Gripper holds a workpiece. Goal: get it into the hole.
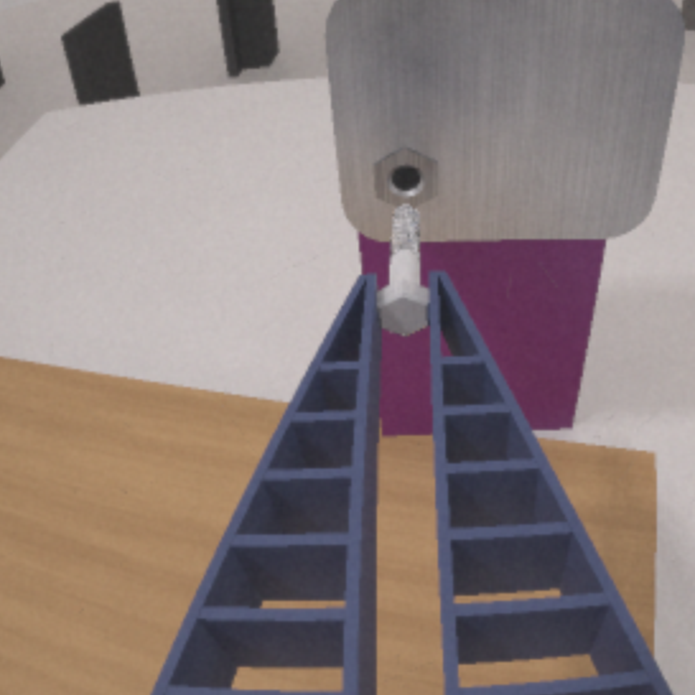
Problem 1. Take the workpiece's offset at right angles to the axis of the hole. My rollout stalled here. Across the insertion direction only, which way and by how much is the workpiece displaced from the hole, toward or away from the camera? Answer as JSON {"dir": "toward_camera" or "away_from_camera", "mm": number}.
{"dir": "away_from_camera", "mm": 2.4}
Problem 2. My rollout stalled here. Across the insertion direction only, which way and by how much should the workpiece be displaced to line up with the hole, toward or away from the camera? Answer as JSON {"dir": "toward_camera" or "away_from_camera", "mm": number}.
{"dir": "toward_camera", "mm": 2.4}
